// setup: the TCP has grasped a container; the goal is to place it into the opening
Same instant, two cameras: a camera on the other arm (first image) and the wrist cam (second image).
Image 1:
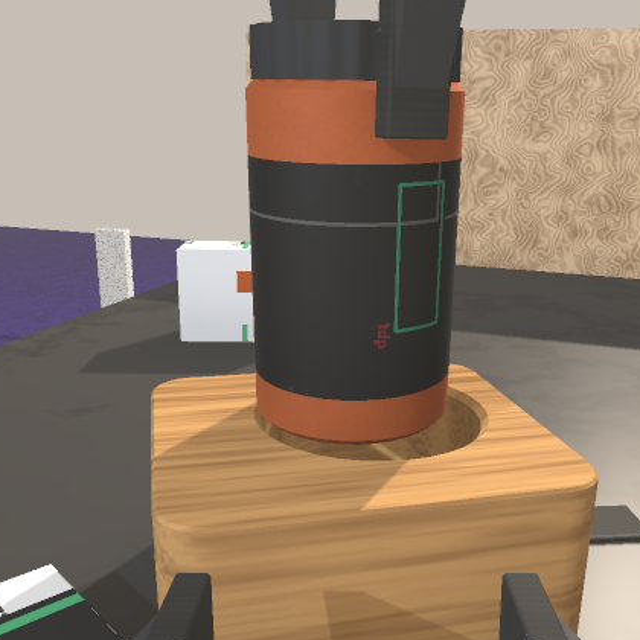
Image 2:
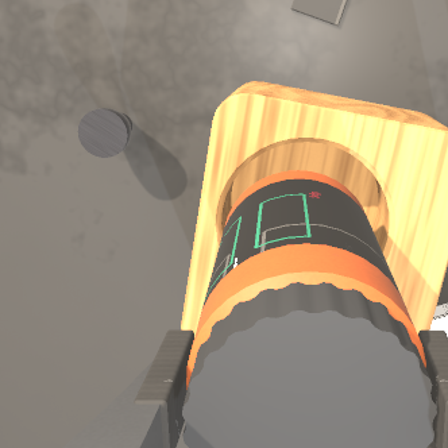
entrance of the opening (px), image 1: (371, 410)
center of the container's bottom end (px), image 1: (351, 405)
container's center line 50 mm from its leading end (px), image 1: (353, 234)
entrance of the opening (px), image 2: (305, 226)
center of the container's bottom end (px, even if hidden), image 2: (297, 239)
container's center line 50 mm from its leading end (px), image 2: (301, 304)
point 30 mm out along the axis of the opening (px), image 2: (306, 256)
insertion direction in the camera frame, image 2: [-0.01, -0.24, 0.97]
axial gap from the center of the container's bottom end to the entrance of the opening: 1.2 mm
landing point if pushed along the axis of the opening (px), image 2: (297, 238)
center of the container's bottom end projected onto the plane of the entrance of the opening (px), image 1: (351, 409)

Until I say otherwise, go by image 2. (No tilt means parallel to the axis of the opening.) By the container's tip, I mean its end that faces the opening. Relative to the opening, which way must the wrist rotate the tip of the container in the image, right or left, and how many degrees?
Right, 2 degrees

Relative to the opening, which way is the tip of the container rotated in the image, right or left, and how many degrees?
Left, 2 degrees

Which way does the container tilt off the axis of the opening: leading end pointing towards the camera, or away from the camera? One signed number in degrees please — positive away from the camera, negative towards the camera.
-1

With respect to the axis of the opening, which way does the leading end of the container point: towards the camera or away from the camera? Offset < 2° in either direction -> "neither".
neither

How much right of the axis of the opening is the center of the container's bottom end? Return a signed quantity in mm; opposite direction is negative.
-3.2

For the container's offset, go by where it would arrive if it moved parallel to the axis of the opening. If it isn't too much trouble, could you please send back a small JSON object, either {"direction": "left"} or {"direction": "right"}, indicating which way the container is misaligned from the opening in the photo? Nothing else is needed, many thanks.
{"direction": "left"}

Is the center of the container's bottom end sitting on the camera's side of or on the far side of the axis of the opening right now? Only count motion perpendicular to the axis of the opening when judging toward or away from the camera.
far side

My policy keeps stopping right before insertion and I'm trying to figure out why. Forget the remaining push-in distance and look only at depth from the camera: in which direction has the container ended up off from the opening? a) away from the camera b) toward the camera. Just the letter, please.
a
